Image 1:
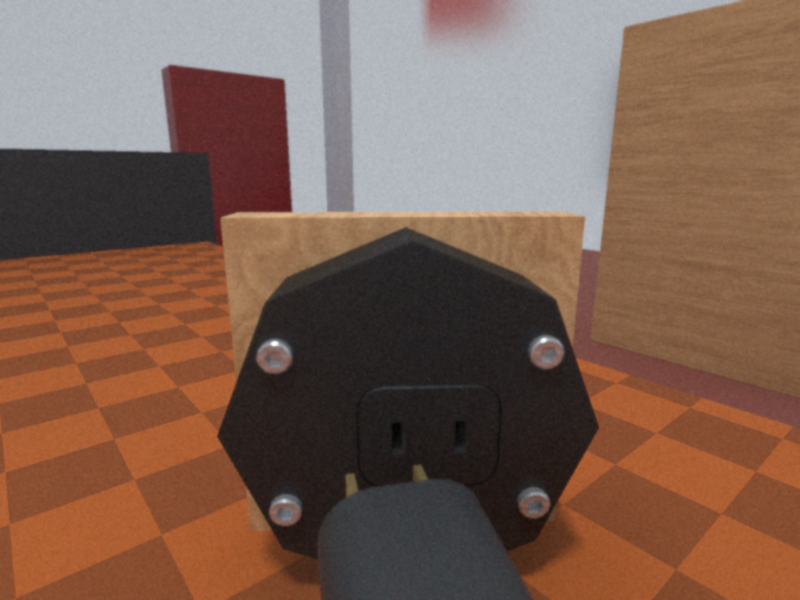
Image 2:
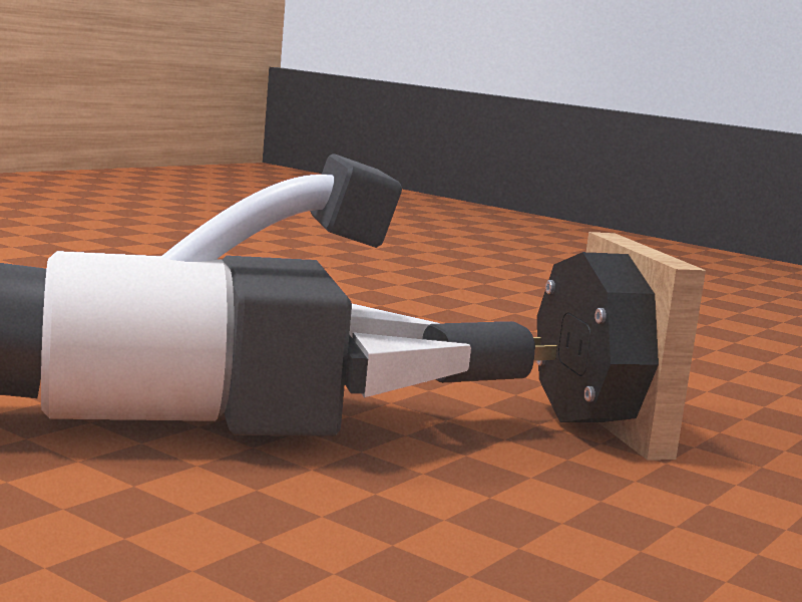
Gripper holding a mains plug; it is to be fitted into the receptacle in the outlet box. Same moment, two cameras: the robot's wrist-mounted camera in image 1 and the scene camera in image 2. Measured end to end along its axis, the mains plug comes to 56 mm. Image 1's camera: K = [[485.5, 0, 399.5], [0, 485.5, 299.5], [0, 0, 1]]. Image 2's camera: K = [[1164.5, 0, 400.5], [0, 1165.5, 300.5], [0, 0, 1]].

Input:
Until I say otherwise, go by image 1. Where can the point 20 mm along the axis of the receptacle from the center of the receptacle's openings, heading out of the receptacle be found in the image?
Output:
(441, 503)
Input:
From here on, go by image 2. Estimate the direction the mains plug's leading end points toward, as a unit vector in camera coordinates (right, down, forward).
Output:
[0.89, -0.02, 0.45]
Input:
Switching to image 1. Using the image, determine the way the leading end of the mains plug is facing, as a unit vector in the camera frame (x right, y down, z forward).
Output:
[-0.22, -0.26, 0.94]
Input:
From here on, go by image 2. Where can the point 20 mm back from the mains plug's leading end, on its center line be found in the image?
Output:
(509, 350)
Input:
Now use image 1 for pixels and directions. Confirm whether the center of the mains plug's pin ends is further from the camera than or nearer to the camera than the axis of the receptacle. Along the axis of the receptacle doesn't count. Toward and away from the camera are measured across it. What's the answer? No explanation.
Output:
further
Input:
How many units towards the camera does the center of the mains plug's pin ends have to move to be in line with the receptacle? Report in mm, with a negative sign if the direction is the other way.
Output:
3.9
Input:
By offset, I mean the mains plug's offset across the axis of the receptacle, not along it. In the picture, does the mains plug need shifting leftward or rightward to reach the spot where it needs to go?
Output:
It needs shifting rightward.
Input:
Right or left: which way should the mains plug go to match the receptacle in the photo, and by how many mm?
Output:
Right, 9.7 mm
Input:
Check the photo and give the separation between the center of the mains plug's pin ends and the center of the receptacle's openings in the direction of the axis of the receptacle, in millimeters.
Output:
7.6
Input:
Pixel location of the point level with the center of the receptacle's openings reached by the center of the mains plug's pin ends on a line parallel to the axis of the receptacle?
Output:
(383, 459)
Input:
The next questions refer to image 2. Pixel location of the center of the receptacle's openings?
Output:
(574, 344)
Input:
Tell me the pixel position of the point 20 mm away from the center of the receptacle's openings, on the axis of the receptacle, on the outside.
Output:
(531, 343)
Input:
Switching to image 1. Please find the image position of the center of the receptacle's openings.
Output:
(429, 437)
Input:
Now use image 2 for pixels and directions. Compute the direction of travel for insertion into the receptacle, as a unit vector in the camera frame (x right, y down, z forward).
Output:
[0.95, 0.03, 0.30]
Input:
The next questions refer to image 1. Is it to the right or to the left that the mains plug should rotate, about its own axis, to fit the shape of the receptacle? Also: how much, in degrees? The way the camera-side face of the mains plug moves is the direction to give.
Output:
0 degrees
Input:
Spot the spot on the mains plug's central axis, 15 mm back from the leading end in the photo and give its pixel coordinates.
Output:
(401, 540)
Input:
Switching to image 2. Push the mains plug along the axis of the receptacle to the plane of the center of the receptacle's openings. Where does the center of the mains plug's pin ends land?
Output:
(563, 348)
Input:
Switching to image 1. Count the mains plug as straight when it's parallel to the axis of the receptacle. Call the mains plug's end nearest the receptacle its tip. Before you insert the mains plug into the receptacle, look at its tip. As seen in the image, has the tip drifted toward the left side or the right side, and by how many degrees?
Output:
The left side, 10 degrees
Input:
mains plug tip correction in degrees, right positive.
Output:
10
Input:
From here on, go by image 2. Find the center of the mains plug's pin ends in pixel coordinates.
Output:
(547, 348)
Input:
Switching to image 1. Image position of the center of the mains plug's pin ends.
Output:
(383, 483)
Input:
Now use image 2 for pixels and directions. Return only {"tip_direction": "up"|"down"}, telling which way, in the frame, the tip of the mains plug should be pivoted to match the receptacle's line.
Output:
{"tip_direction": "down"}
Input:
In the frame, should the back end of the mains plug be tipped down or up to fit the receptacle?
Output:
up
